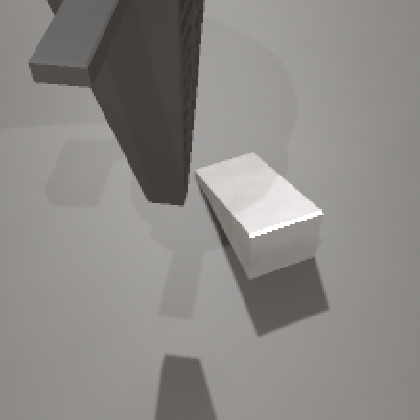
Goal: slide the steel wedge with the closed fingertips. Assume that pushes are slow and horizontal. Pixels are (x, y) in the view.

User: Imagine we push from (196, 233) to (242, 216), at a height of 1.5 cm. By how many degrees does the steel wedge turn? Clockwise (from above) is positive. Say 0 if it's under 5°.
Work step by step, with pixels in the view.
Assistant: In the view, it goes mostly right.
The center of mass is at (260, 213).
The push's line passes through the center of mass.
Pushing right, through the center of mass, slides it with almost no turn.
Answer: 0
